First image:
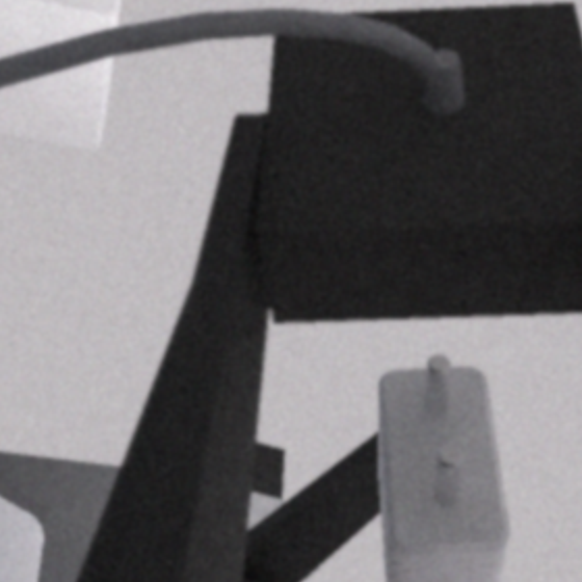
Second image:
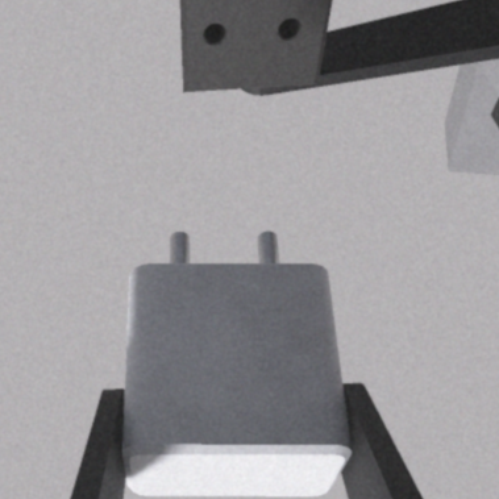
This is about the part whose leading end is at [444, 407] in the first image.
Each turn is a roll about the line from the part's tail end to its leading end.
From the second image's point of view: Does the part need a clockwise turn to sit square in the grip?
No

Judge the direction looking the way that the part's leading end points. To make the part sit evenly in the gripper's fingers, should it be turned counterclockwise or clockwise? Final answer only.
Counterclockwise

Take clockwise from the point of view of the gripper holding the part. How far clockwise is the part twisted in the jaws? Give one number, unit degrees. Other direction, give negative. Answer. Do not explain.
+3

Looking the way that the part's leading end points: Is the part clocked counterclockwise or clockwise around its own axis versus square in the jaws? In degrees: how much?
Clockwise, 3 deg
